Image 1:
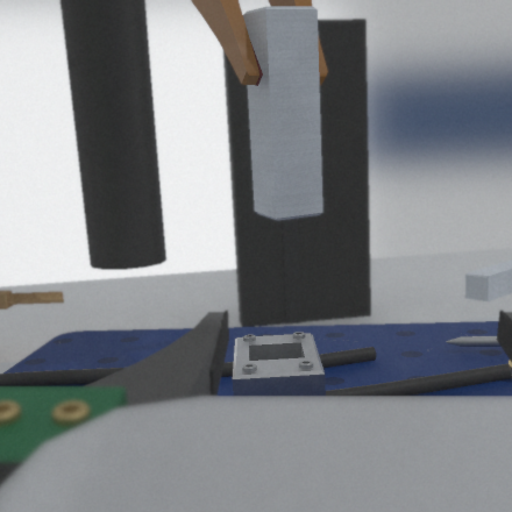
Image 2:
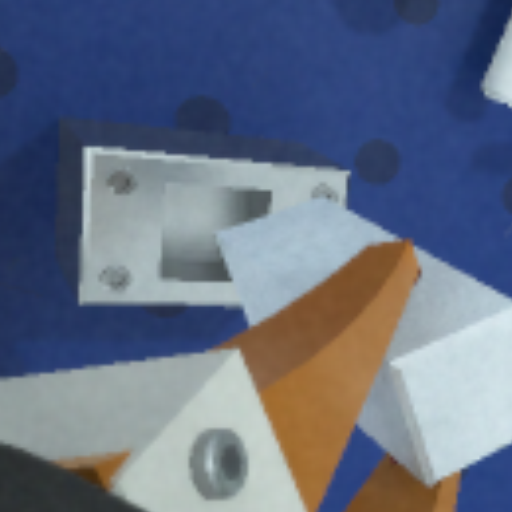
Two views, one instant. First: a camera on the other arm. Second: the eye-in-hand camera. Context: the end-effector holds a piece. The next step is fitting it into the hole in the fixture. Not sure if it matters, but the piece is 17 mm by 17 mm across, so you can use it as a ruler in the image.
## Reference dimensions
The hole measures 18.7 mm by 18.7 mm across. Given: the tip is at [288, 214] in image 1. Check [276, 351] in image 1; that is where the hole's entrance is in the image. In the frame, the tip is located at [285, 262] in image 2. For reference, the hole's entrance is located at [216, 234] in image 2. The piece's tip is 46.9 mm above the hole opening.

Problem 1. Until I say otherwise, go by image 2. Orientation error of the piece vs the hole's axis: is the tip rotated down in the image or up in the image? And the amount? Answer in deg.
up, 1 deg

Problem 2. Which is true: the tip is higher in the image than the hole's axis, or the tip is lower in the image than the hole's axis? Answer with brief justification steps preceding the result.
Tip at [285, 262], hole at [216, 234]
Gap along the axis ≈ 46.9 mm
Pushed straight in, it lands at [216, 202]
Its miss has a component of 32.3 px up in the image
Scale that way ≈ 5.14 px/mm
Offset = 32.3 / 5.14 = 6.3 mm
Answer: higher

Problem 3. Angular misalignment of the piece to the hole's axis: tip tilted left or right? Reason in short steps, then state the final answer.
Tip at [285, 262]
50 mm back along its center line: [426, 362]
If it were straight, that would be at [399, 362]
The difference has a component of 27.8 px right
At about 7.99 px/mm, that's 27.8 / 7.99 = 3.5 mm
Its back end leans asin(3.5 / 50) = 4° that way, so its tip points left
Answer: left

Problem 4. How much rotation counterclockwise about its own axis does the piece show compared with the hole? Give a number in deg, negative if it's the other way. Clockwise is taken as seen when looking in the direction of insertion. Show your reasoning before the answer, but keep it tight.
Across its tip, its midline runs from [237, 280] to [331, 245]
Matched to the hole, that would run from [235, 261] to [332, 263]
So it's rolled about 23° counterclockwise
Answer: 23
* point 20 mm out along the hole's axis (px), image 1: [273, 295]
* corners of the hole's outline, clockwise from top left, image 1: [249, 345], [301, 342], [305, 357], [249, 360]
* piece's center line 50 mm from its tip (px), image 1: [281, 54]
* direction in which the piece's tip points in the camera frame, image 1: [0.04, 0.95, 0.31]
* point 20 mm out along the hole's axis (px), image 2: [242, 260]
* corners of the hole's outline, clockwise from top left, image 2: [165, 182], [271, 190], [264, 282], [159, 280]
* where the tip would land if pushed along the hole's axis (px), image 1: [294, 349]

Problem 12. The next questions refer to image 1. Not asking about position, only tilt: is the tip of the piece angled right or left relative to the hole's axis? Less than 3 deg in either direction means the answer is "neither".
neither
